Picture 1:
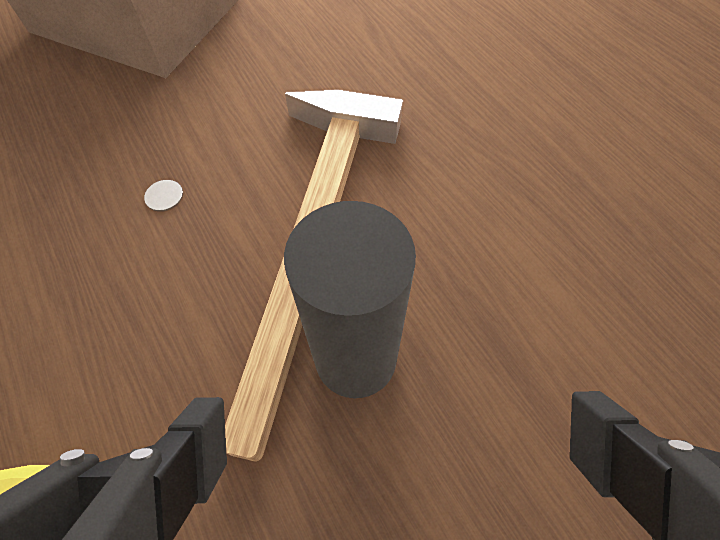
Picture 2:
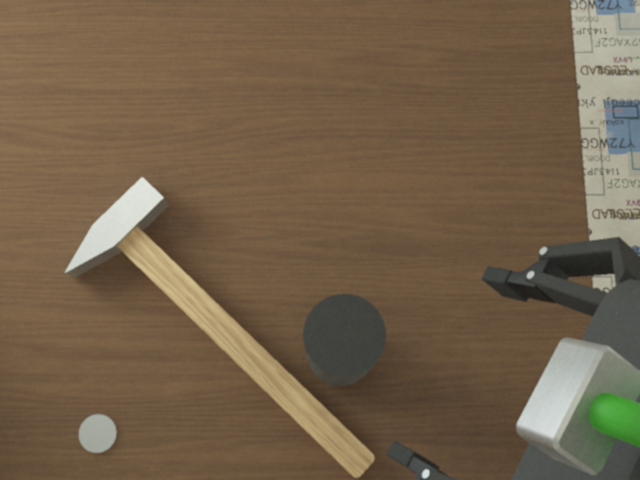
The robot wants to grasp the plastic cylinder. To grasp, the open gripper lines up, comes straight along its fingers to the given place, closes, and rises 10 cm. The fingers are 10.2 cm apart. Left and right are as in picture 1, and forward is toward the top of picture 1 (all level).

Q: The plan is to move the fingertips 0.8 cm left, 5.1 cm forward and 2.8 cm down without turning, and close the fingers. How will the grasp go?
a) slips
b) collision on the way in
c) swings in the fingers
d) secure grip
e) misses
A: d
